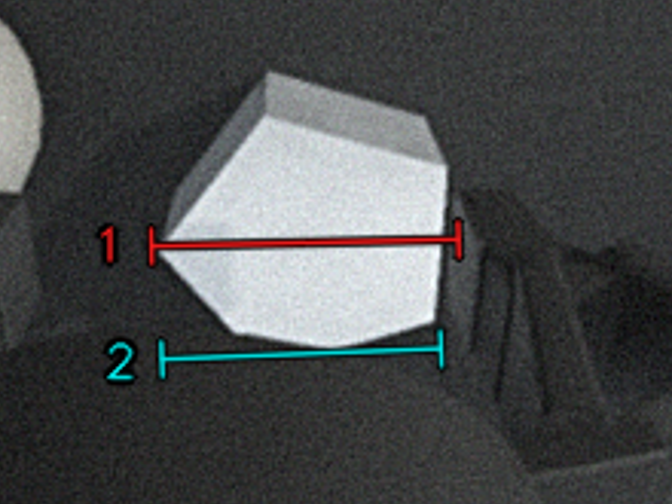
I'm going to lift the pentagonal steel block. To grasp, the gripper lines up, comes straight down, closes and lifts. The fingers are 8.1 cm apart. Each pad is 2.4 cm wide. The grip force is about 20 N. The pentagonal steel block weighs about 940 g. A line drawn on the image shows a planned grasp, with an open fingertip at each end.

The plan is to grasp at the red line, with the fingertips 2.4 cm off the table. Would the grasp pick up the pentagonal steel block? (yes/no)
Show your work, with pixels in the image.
Open fingertips: (151, 246) and (458, 239)
Way in: clear.
The fingers overlap it by 1.0 cm from their tips.
Width at the pads: 6.9 cm
Once gripped, the pads press on it head-on.
Weight: about 940 g
Center of mass: (312, 220), 0.4 cm horizontally from the middle of where it's gripped
The pads can hold that.
Answer: yes
